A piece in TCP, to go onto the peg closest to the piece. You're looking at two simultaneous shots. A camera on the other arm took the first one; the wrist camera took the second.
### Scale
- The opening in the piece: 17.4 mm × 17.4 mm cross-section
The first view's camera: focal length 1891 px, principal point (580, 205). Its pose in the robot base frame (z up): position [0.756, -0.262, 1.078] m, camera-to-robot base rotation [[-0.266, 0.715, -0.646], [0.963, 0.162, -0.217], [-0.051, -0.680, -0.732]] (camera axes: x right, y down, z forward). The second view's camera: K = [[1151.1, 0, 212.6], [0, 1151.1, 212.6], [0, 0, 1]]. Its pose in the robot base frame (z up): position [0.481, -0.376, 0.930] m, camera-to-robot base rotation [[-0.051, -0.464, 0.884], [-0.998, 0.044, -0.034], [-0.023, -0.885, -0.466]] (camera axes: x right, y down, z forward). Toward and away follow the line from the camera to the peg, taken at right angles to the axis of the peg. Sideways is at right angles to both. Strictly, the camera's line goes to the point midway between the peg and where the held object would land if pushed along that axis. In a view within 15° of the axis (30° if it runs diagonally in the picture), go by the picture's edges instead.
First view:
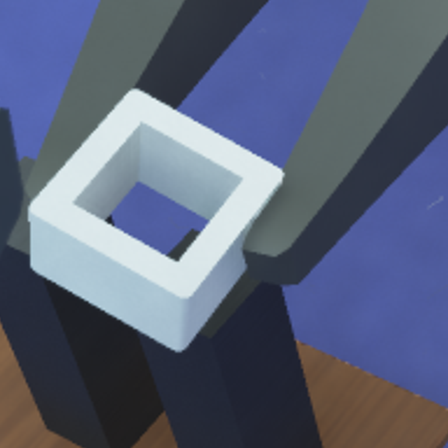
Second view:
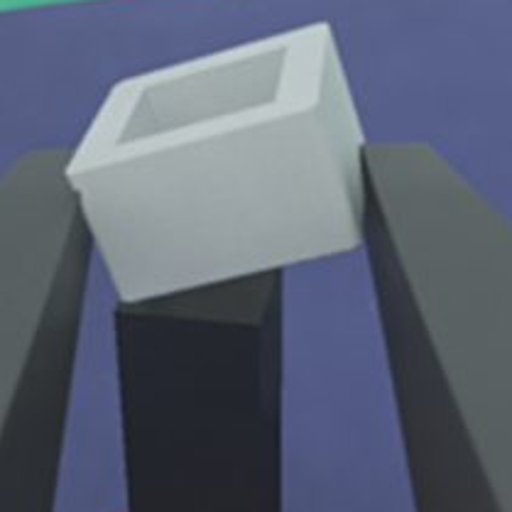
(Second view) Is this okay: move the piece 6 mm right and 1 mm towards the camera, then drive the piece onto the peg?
Not yet. That move goes the wrong way. Tilt the piece's rear end 18° right and 3° towards the camera, pivoting on its bottom. Turn it 5° clockwise, as seen from its rear end. Move the piece 6 mm left and 1 mm towards the camera. Then guide it straight on.
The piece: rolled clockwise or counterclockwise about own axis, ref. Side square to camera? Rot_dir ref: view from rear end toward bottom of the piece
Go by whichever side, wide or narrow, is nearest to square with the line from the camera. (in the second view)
clockwise
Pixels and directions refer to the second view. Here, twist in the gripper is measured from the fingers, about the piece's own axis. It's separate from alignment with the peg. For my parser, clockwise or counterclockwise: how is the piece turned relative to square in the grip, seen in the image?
clockwise
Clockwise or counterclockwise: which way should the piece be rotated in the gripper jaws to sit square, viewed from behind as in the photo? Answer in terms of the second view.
Counterclockwise
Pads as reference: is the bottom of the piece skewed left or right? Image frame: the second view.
right
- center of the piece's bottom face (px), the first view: (154, 248)
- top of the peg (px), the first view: (201, 282)
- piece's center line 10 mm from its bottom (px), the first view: (157, 211)
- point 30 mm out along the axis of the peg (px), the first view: (158, 143)
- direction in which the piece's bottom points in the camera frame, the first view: [-0.22, 0.55, 0.81]
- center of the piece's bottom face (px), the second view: (250, 219)
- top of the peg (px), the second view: (201, 279)
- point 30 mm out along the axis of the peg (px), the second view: (193, 27)
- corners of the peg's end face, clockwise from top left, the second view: (150, 239), (283, 250), (259, 324), (113, 310)
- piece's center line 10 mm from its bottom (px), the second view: (221, 140)
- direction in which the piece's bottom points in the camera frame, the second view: [0.33, 0.86, 0.39]
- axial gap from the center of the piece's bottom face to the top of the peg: 7 mm
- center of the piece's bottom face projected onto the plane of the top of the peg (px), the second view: (251, 273)
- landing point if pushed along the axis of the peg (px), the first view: (164, 279)
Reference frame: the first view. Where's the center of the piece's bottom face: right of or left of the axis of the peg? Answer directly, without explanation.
left
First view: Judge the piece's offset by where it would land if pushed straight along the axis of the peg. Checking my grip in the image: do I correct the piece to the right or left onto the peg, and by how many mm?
Right, 5 mm
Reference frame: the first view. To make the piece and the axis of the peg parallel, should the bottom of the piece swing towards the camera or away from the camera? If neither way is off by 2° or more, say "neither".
towards
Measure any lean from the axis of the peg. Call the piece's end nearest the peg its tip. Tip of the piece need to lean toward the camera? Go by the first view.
Yes
